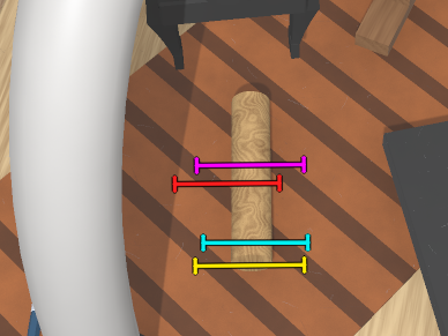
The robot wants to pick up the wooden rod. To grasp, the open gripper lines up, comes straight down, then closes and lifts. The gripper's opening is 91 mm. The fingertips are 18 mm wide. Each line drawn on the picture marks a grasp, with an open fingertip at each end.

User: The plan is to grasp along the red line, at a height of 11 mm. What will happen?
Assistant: It's held firmly, and lifts cleanly.
